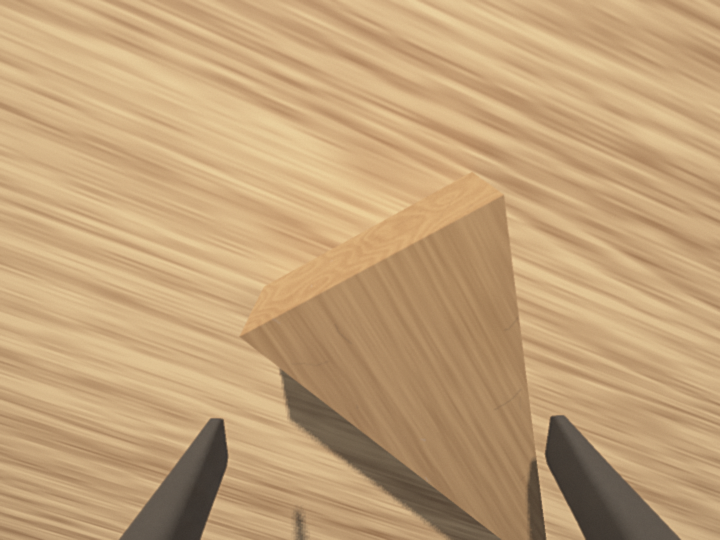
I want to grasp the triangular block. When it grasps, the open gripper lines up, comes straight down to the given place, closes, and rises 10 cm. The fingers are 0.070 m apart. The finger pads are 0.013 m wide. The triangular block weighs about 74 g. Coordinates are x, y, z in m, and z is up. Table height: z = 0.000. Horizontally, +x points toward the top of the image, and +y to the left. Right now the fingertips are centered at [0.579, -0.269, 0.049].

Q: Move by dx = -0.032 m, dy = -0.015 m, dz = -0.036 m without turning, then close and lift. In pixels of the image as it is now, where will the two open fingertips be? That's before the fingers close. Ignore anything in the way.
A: [313, 445] and [540, 443]

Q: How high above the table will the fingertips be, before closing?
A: 0.013 m

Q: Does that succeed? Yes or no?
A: Yes

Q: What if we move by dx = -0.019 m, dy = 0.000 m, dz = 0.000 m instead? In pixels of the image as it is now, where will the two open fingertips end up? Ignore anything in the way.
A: [233, 504] and [536, 502]

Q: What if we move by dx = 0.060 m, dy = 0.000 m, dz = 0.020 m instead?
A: [147, 179] and [657, 174]

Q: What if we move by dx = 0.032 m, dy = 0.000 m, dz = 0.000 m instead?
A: [210, 303] and [568, 299]

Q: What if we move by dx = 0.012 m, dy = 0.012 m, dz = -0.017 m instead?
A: [188, 351] and [477, 349]
